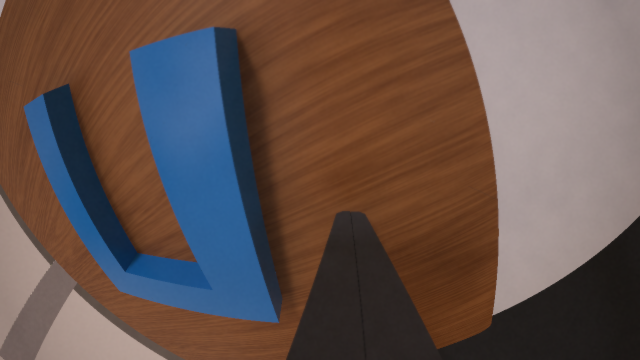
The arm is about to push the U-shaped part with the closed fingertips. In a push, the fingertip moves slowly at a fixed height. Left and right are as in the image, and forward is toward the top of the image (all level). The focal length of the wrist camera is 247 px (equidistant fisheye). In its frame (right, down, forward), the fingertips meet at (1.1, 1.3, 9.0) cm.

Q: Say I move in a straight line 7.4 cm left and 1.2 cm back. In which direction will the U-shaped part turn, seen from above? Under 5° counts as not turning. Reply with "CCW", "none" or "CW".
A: none

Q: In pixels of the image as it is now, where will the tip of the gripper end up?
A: (180, 228)
